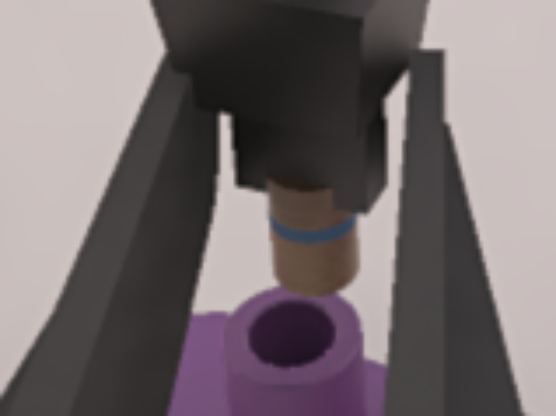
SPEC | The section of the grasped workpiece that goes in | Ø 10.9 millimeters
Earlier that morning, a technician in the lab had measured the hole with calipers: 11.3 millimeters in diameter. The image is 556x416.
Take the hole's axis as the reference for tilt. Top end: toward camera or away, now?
away
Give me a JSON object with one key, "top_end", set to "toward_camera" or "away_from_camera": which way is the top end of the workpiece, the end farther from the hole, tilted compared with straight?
{"top_end": "away_from_camera"}
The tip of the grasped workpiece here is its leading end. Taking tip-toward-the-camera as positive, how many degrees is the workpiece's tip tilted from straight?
4.9 degrees
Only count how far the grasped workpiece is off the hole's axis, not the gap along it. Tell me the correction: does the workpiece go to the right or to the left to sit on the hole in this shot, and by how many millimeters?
To the left, 3.8 millimeters
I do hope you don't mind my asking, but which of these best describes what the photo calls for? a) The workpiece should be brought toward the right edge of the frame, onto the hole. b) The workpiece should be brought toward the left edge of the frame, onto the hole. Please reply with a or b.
b
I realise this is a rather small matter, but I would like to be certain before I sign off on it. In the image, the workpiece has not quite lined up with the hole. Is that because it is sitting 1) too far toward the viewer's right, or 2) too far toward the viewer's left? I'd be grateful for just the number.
1
